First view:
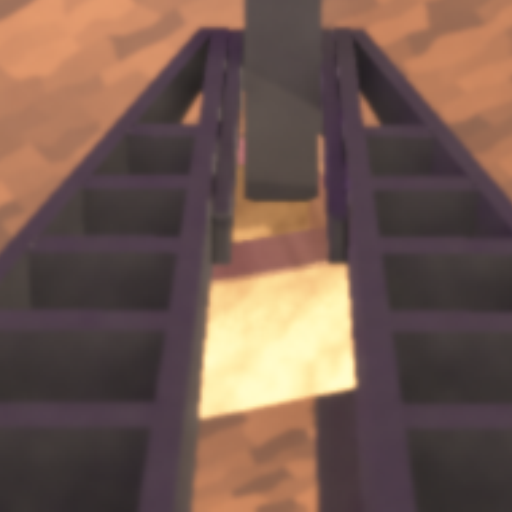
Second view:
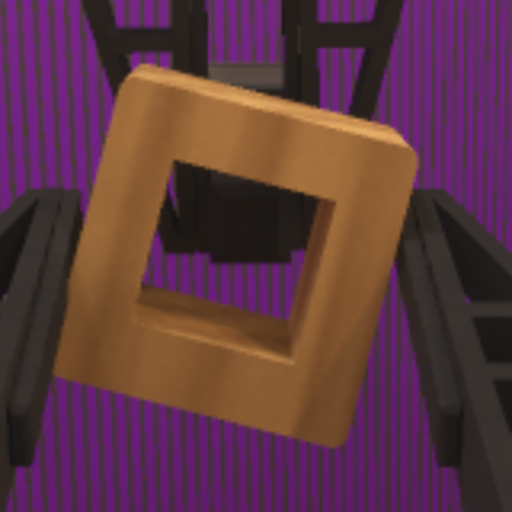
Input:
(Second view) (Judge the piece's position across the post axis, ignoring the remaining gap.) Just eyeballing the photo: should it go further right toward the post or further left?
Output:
It should go further right.

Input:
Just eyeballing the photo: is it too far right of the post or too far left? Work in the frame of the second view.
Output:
It's too far left.

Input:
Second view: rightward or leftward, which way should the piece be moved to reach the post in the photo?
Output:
rightward

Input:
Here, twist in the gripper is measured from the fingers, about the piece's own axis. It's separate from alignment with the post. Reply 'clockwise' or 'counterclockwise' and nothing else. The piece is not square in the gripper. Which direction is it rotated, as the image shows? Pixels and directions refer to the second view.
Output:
clockwise

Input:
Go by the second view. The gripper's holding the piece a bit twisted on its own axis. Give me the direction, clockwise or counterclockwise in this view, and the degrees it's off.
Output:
Clockwise, 14°

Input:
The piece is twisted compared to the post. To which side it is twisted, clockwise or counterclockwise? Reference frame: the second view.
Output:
Clockwise
